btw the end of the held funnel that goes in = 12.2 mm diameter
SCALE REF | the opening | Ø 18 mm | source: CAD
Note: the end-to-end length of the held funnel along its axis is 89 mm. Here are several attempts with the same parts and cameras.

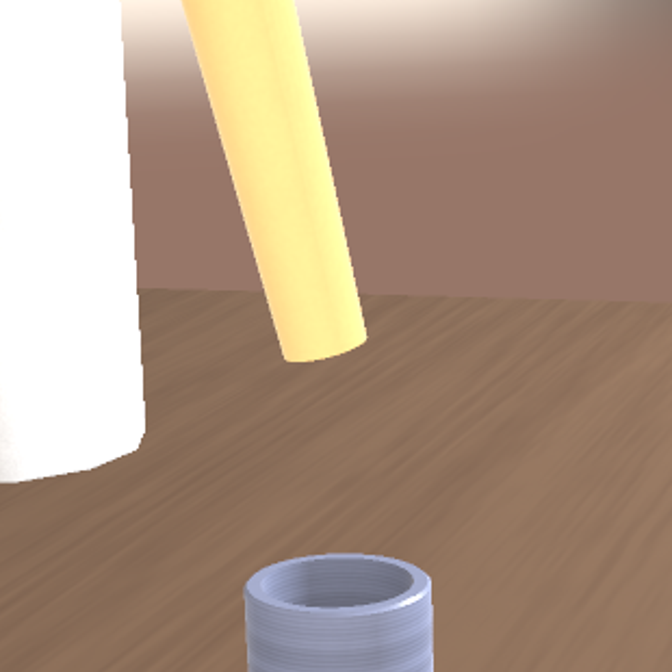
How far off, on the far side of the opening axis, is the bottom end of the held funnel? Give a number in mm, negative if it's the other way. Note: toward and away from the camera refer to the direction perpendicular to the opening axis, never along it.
2
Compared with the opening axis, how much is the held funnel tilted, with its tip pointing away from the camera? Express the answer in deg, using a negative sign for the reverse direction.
2
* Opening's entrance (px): (337, 581)
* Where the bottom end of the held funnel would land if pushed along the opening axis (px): (333, 576)
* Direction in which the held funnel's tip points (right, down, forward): [0.26, 0.92, 0.29]

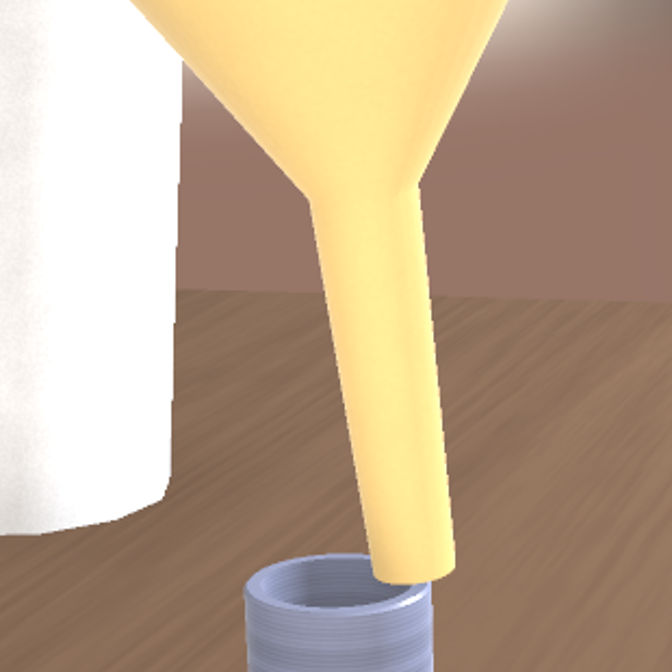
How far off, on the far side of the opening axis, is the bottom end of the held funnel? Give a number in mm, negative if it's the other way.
2
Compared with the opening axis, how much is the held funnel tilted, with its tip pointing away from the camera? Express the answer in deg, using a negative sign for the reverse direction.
3
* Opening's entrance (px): (337, 581)
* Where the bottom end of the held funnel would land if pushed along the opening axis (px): (414, 574)
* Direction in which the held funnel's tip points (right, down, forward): [0.16, 0.93, 0.32]

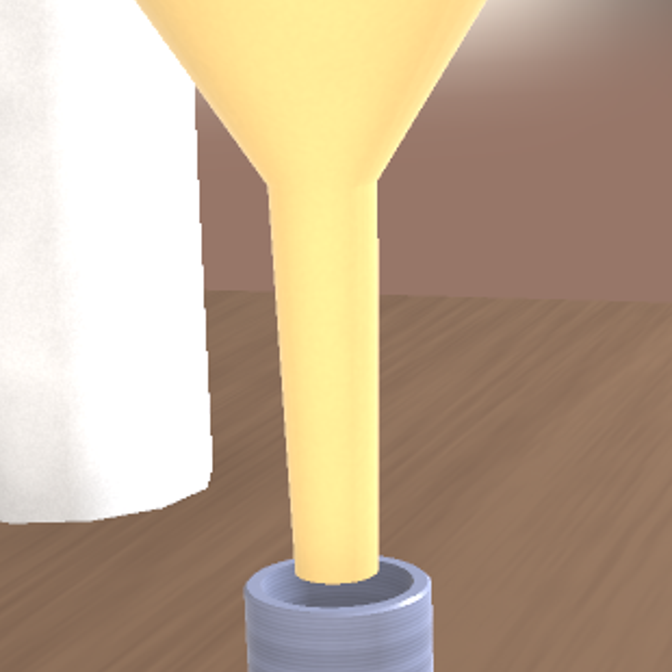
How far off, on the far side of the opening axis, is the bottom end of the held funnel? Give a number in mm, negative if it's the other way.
0
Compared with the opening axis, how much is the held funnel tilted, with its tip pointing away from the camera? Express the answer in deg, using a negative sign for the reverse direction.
0
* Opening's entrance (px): (337, 581)
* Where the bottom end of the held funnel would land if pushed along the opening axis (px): (337, 581)
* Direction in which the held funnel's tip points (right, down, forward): [0.05, 0.96, 0.28]

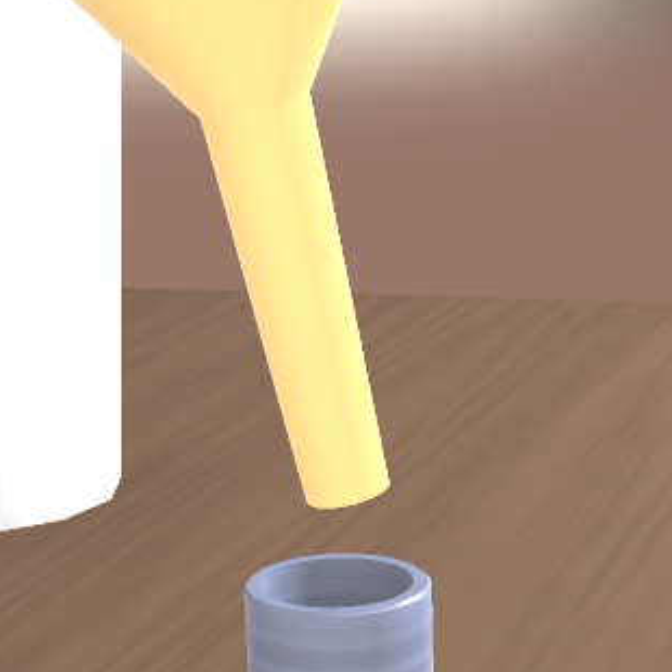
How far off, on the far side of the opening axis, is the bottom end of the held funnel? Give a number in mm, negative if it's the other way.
-1
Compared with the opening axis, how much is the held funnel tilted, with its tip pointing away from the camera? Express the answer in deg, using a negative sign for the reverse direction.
3
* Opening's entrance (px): (337, 581)
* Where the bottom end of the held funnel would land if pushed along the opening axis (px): (351, 585)
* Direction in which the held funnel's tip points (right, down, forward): [0.24, 0.92, 0.30]

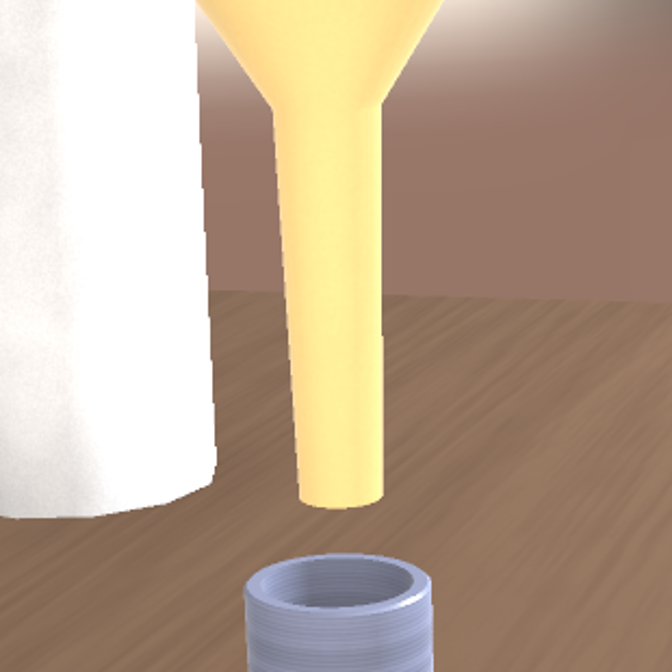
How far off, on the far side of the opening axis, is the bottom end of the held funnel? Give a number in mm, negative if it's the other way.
4
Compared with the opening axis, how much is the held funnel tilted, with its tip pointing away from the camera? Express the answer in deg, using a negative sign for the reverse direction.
0
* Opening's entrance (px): (337, 581)
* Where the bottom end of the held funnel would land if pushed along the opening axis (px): (343, 571)
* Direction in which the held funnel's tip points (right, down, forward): [0.05, 0.96, 0.28]
